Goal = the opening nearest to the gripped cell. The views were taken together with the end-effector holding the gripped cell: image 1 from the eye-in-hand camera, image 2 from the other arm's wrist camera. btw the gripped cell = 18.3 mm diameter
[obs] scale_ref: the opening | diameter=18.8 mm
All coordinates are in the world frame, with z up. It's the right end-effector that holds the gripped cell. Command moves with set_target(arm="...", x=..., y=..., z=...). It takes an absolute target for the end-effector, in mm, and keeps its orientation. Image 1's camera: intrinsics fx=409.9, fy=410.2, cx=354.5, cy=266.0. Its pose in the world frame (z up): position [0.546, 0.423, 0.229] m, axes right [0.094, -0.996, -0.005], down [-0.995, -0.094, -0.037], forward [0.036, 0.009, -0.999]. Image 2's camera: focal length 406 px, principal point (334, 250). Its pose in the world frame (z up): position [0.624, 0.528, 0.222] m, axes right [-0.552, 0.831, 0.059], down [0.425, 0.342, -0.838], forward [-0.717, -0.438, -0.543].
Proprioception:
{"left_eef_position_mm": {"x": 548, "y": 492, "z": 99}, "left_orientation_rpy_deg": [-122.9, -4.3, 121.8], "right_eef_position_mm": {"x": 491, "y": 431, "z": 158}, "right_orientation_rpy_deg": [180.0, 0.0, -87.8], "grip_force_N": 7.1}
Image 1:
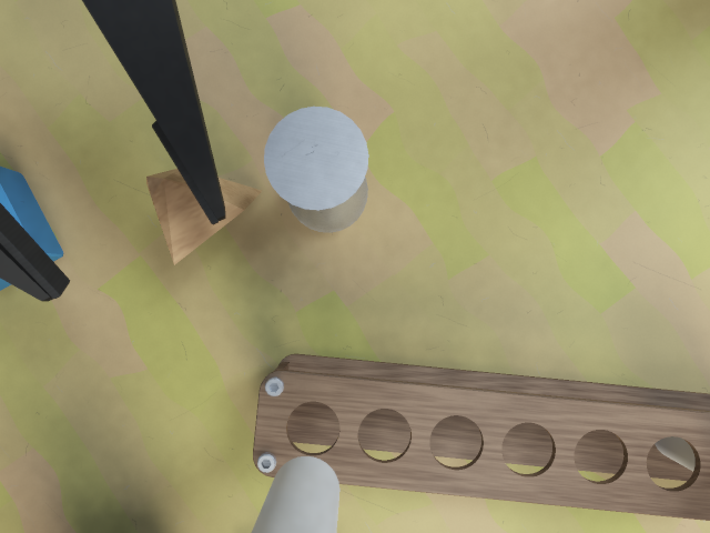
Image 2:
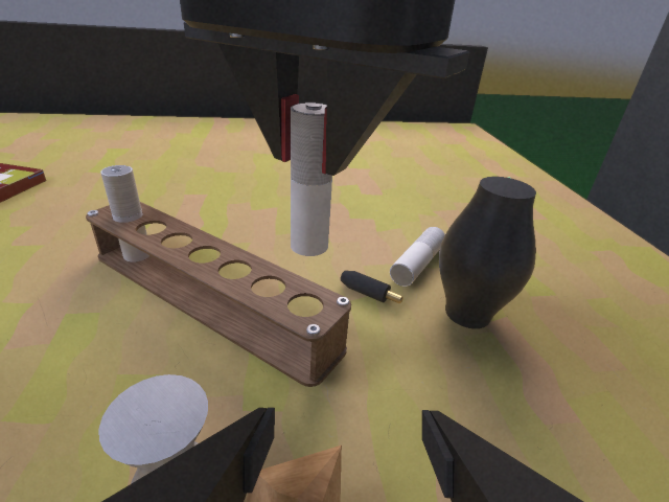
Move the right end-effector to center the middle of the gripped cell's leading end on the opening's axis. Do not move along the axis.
set_target(arm="right", x=496, y=433, z=158)
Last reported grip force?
7.1 N
